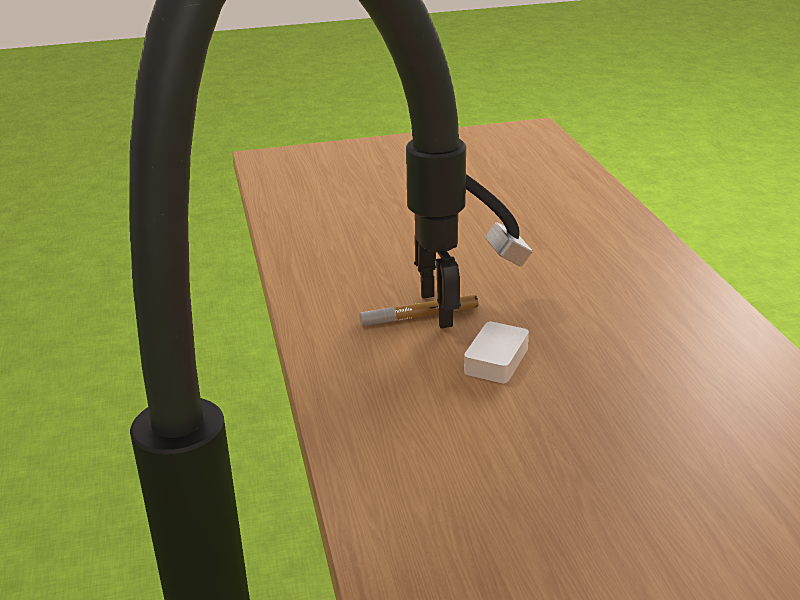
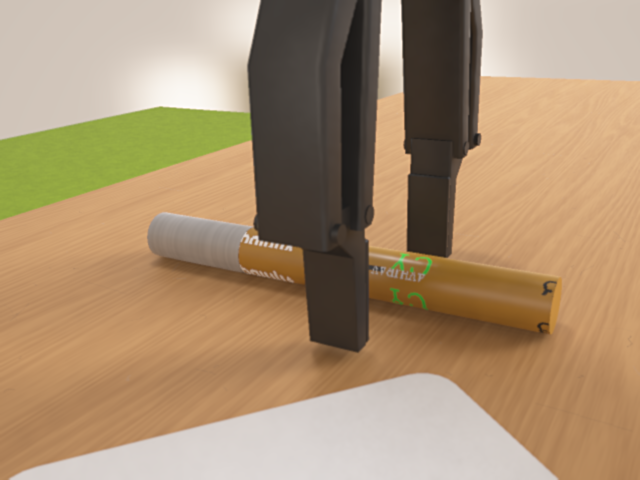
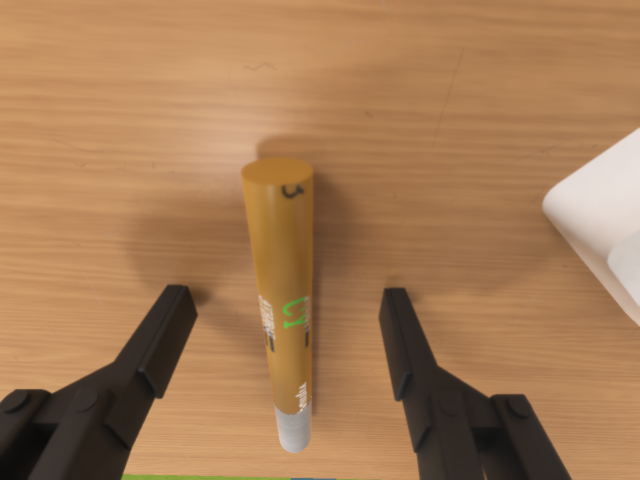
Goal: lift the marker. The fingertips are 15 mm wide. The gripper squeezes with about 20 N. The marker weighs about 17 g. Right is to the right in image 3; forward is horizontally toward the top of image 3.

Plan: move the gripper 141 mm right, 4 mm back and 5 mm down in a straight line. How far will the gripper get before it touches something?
About 25 mm
